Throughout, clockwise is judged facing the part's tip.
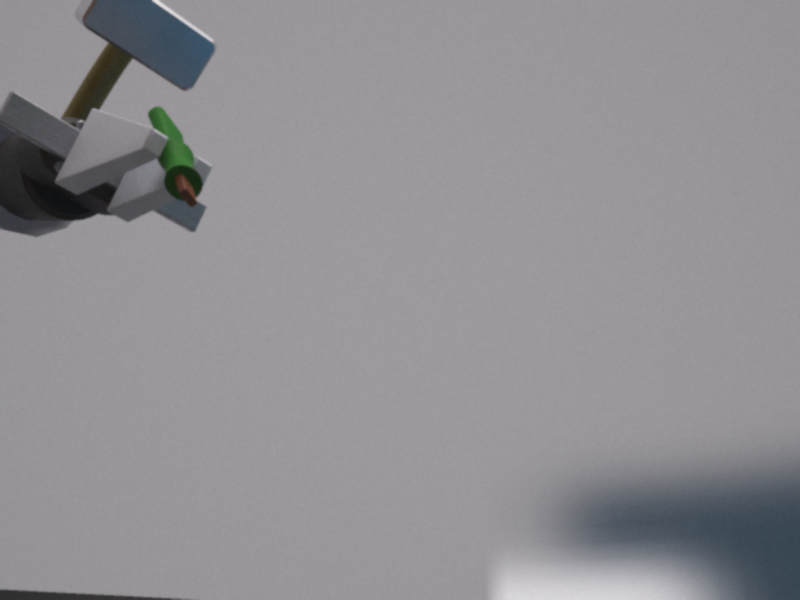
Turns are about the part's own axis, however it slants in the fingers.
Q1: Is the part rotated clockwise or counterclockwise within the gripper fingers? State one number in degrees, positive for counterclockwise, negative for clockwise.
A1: -21
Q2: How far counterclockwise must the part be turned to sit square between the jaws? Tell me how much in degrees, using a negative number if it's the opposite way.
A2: 21
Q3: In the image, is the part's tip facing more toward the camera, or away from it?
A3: toward
